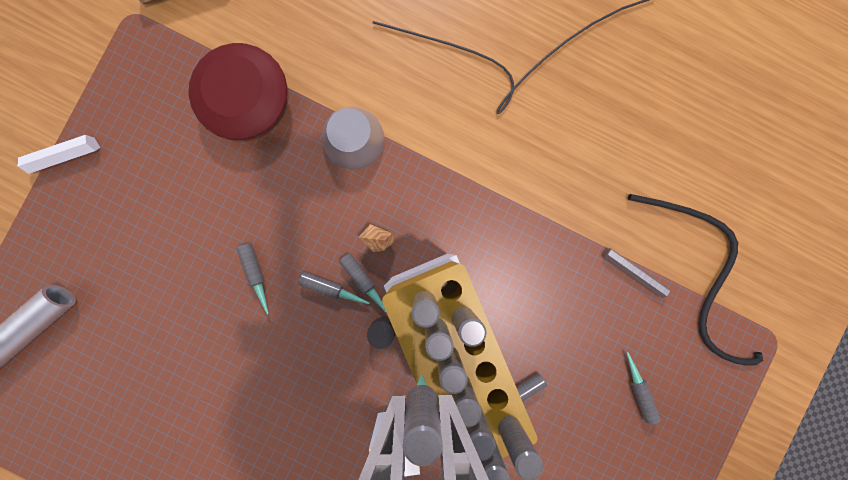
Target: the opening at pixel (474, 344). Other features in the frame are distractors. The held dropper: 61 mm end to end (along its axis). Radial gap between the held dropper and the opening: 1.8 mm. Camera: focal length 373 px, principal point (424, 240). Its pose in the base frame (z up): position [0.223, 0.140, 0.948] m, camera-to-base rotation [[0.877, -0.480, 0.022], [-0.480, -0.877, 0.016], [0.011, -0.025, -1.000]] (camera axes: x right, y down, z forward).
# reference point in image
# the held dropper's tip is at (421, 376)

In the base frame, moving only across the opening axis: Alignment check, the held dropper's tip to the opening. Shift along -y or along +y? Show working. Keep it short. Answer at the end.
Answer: Move right ≈ 28.7 mm, along [0.97, -0.23, 0.00]
Move to the far side ≈ -1.2 mm, along [-0.23, -0.97, 0.00]
y: 28.7 × -0.23 + -1.2 × -0.97 = -5.4 mm
Final answer: -y
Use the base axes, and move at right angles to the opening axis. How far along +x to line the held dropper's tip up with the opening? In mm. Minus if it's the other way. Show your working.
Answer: Move right ≈ 28.7 mm, along [0.97, -0.23, 0.00]
Move to the far side ≈ -1.2 mm, along [-0.23, -0.97, 0.00]
x: 28.7 × 0.97 + -1.2 × -0.23 = 28.1 mm
Final answer: 28.1
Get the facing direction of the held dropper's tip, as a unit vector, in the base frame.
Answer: [0.00, 0.00, -1.00]
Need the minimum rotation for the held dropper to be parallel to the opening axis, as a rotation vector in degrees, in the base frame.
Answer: [0, 0, 0]
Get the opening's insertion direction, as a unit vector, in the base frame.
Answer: [0.00, 0.00, -1.00]
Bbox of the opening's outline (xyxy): [464, 334, 485, 355]
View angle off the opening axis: 16°
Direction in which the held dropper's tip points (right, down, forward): [-0.01, 0.02, 1.00]
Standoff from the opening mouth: 21.8 mm
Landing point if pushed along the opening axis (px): (421, 362)
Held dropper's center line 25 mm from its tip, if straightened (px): (422, 398)
